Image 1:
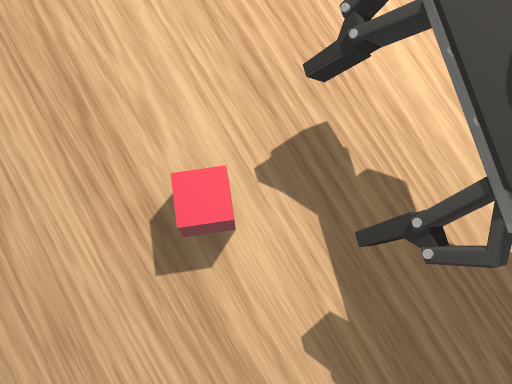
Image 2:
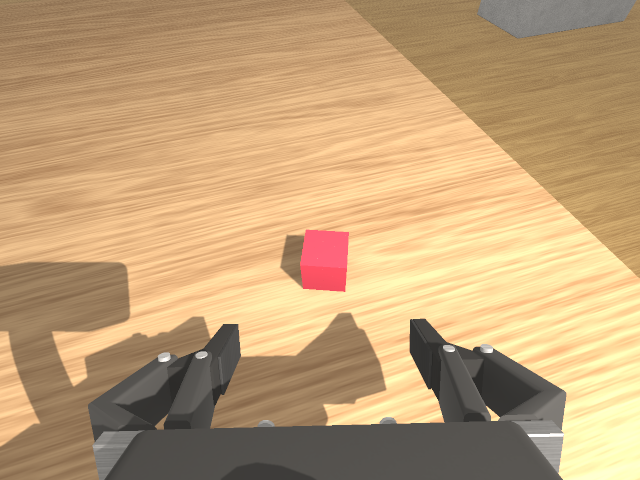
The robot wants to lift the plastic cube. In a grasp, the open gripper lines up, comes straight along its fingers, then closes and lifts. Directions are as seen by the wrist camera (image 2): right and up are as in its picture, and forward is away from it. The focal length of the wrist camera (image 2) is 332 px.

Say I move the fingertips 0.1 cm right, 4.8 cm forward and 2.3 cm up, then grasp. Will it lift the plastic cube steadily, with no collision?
No.

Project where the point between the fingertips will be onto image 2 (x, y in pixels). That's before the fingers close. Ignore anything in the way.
[324, 280]

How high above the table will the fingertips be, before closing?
3.4 cm
